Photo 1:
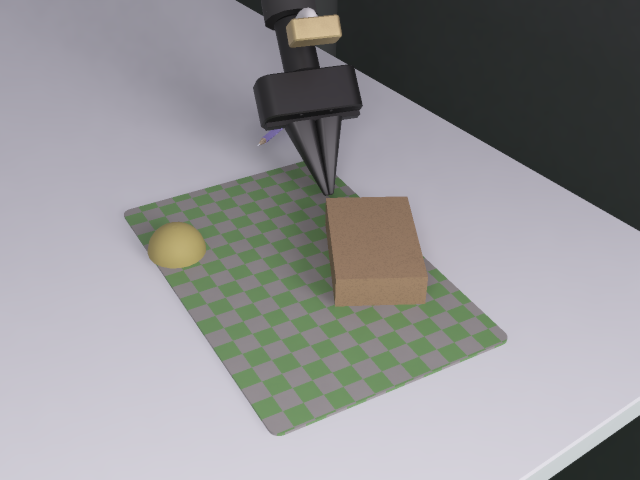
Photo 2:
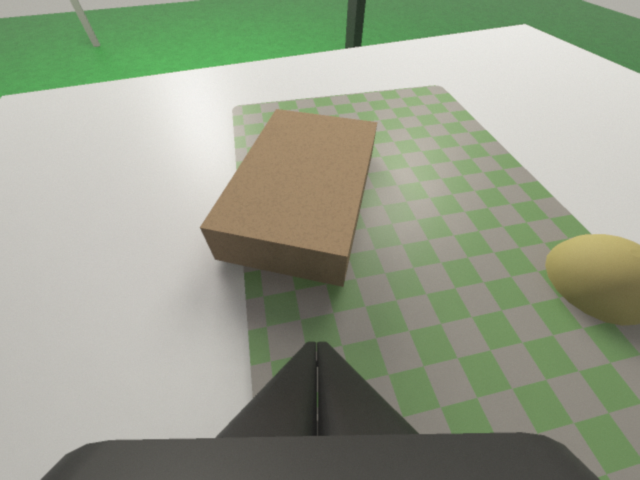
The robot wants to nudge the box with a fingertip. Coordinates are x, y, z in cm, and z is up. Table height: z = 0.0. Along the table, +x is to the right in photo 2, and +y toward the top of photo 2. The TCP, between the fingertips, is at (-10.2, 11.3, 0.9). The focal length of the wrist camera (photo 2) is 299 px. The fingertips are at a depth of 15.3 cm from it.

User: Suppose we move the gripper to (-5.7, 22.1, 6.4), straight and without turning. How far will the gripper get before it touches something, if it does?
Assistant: About 4.5 cm

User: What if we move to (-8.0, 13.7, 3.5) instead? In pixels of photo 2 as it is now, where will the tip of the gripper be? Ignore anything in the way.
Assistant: (360, 278)

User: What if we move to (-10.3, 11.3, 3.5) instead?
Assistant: (312, 324)
